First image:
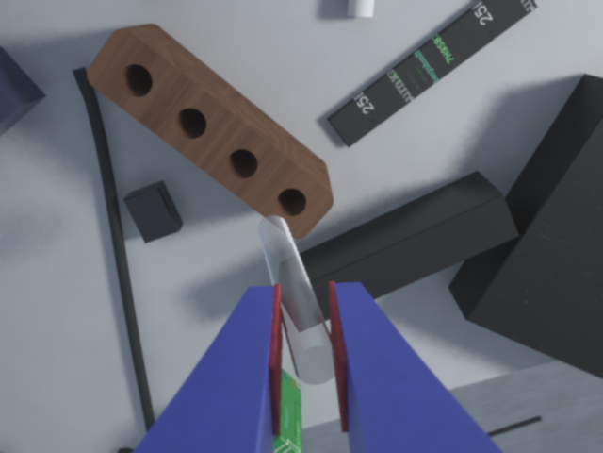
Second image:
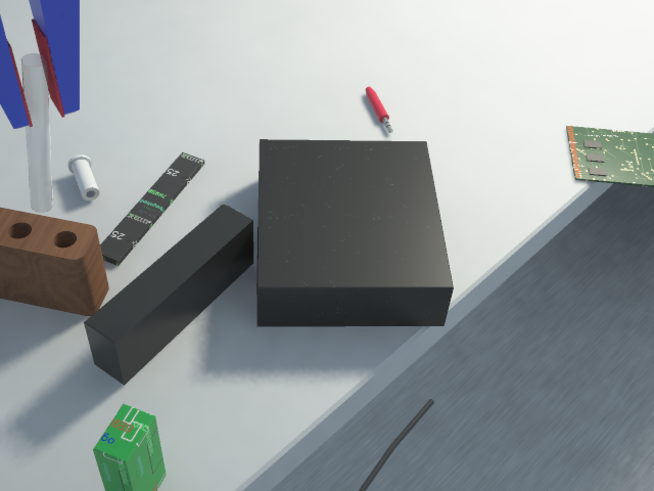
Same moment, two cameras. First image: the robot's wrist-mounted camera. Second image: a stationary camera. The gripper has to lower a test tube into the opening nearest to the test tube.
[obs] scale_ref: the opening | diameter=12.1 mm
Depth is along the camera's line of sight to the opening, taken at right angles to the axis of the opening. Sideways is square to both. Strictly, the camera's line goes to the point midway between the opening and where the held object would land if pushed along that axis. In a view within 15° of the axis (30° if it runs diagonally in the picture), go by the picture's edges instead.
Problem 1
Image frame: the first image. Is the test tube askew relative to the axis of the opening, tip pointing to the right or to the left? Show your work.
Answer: Tip at (272, 228)
50 mm back along its center line: (293, 293)
If it were straight, that would be at (267, 292)
The difference has a component of 26.7 px to the right
At about 3.51 px/mm, that's 26.7 / 3.51 = 7.6 mm
Its tail end leans asin(7.6 / 50) = 9° that way, so its tip points to the left
Final answer: Left
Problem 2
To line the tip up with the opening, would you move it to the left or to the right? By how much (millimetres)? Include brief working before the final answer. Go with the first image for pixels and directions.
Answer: Tip at (272, 228), opening at (291, 202)
Gap along the axis ≈ 27.9 mm
Pushed straight in, it lands at (274, 203)
Its miss has a component of 16.7 px to the left
Scale that way ≈ 2.45 px/mm
Offset = 16.7 / 2.45 = 6.8 mm
Final answer: Right, 6.8 mm
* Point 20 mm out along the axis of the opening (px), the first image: (291, 219)
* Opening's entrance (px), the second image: (64, 239)
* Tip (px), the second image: (41, 206)
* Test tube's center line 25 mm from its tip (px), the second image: (39, 167)
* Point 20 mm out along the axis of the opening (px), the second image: (58, 212)
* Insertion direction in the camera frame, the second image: [-0.05, 0.67, 0.74]
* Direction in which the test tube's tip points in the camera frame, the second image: [-0.19, 0.71, 0.68]
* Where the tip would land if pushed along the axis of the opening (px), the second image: (52, 243)
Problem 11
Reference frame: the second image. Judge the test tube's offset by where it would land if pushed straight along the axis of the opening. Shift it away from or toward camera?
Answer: Away
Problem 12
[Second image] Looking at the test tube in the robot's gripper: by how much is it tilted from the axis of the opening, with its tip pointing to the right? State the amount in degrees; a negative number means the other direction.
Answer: -9
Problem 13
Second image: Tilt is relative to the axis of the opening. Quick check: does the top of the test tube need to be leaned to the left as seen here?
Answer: Yes.
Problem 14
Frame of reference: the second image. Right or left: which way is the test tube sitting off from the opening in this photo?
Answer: left
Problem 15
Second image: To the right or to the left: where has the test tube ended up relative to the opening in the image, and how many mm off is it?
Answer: To the left, 6.8 mm
